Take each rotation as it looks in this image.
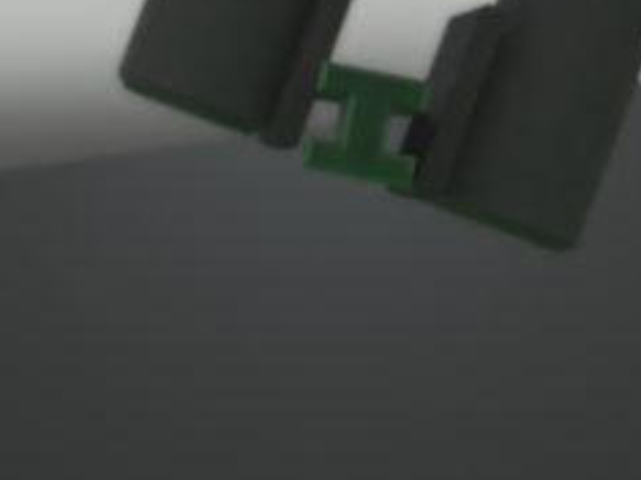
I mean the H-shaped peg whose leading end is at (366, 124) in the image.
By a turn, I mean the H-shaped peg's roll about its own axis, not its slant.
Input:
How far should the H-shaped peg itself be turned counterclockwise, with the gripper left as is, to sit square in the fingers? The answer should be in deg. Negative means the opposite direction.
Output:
-9
